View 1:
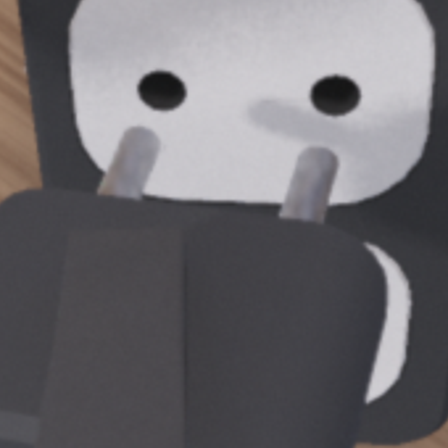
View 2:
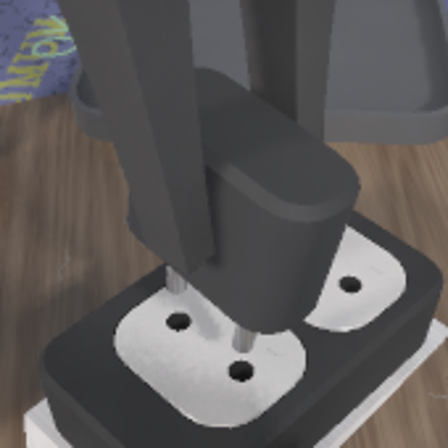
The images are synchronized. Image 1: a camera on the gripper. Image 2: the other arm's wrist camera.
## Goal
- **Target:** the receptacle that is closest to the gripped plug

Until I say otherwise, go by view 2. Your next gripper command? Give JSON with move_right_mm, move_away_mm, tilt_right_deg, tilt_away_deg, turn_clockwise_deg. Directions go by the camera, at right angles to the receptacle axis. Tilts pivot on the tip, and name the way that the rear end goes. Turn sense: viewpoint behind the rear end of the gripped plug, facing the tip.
{"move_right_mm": 0.1, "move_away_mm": 1.2, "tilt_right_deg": -7, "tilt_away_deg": 4, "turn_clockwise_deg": 1}
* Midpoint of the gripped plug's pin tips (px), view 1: (229, 148)
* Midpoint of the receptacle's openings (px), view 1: (247, 93)
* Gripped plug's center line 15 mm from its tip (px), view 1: (193, 247)
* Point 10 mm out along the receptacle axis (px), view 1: (238, 150)
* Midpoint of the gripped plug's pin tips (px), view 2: (208, 316)
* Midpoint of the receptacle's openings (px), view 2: (209, 345)
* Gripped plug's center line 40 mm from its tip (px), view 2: (238, 166)
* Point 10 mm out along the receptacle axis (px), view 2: (208, 314)
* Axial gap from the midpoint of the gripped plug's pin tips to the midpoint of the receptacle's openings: 10.8 mm
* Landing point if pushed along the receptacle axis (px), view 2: (208, 350)
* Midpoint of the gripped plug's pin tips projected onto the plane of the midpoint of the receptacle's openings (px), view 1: (240, 86)

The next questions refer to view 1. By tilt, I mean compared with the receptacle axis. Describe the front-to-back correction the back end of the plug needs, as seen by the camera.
Leaning toward the camera

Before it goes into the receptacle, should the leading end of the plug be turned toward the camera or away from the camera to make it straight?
away

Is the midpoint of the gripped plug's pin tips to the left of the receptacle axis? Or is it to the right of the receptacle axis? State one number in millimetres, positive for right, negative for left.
-0.9

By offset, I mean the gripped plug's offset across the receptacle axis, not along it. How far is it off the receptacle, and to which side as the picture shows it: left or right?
0.9 mm to the left
